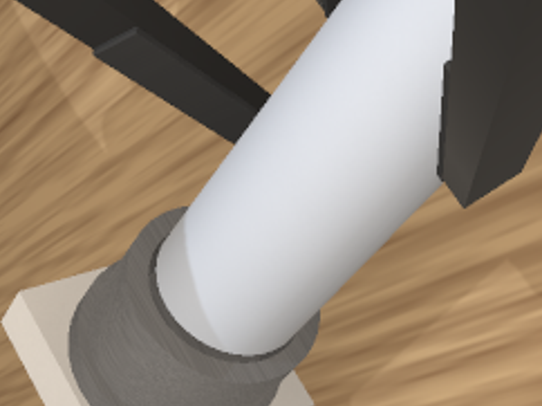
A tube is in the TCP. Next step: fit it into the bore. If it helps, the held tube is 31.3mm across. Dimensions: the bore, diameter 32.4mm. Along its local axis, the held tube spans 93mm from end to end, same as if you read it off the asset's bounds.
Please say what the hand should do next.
It's lined up and straight, so push it straight in.

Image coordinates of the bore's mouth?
(229, 289)

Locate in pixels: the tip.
(233, 283)

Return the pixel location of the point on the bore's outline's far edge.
(267, 243)

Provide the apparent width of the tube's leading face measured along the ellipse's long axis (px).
160 px

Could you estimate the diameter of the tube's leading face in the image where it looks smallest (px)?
123 px

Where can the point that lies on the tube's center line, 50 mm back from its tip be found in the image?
(366, 128)

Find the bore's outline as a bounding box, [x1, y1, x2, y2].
[149, 221, 302, 362]

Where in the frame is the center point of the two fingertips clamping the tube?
(410, 80)

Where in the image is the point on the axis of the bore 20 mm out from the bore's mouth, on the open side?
(276, 233)

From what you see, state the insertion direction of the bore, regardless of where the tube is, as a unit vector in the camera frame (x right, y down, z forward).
[-0.59, 0.60, 0.54]

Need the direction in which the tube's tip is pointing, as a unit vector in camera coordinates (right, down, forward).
[-0.59, 0.59, 0.55]

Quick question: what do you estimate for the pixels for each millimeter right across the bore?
5.1

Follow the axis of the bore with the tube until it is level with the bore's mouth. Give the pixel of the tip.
(229, 289)

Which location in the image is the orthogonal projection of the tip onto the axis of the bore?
(233, 283)

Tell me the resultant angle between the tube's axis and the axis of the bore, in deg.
0°
